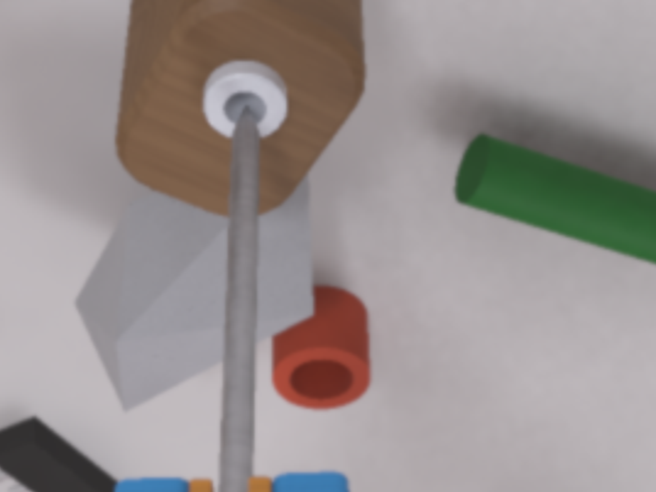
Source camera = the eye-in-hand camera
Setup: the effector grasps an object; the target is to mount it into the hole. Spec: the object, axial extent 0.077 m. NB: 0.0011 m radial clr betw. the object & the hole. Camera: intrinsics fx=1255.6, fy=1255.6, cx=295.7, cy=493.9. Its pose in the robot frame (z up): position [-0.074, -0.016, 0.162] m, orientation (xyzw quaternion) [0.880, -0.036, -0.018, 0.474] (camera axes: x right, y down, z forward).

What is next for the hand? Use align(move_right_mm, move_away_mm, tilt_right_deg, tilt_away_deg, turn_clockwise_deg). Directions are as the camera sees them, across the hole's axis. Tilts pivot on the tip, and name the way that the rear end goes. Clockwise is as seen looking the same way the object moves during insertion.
align(-0.2, 0.6, 0, 0, 0)

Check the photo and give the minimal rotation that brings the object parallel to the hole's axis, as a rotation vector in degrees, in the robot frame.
[0, 0, 0]

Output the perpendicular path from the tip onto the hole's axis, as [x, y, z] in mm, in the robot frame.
[-0.3, -0.6, 0.0]

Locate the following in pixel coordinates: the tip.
(246, 106)

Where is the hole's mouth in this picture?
(245, 109)

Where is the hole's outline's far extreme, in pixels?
(244, 126)

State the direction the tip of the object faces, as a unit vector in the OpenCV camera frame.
[0.00, -0.84, 0.55]

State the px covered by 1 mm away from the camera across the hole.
5.7

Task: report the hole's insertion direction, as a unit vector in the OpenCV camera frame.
[0.00, -0.83, 0.55]

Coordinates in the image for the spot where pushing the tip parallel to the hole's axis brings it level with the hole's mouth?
(246, 105)

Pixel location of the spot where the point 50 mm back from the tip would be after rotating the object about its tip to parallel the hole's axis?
(238, 386)
